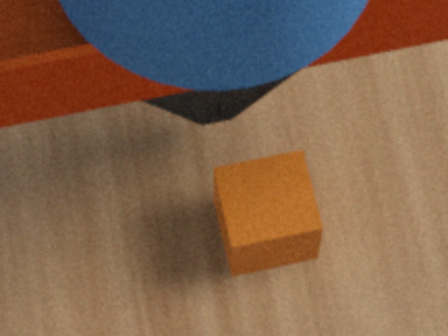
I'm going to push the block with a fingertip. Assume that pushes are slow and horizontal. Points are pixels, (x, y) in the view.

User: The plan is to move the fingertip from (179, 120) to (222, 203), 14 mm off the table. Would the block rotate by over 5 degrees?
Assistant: Yes.
